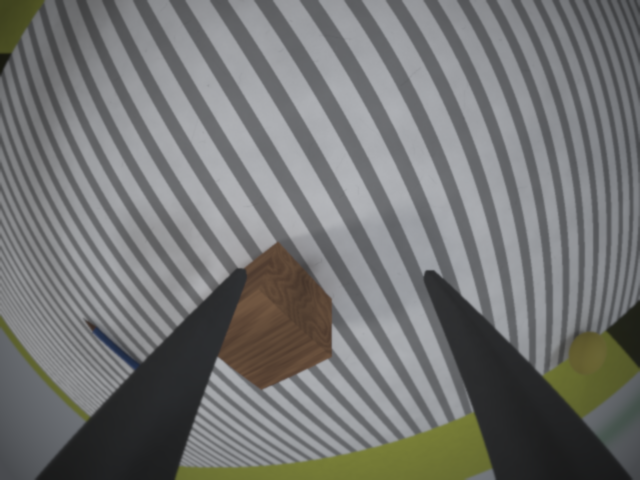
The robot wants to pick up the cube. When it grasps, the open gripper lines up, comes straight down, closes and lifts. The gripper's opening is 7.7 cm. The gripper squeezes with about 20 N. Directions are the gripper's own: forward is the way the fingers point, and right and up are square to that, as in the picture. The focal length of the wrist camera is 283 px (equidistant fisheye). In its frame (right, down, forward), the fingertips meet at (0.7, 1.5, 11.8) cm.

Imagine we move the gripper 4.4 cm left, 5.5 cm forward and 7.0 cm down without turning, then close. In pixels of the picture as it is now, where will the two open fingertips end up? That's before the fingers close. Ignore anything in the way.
(221, 315) and (324, 321)

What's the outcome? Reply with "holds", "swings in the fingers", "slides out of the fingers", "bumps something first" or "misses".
bumps something first

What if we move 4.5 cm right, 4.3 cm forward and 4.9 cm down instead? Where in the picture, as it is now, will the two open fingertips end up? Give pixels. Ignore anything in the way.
(343, 307) and (455, 303)

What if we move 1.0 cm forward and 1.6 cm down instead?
(255, 291) and (413, 292)

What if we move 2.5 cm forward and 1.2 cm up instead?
(257, 227) and (412, 229)

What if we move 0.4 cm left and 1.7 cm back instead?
(226, 294) and (426, 296)
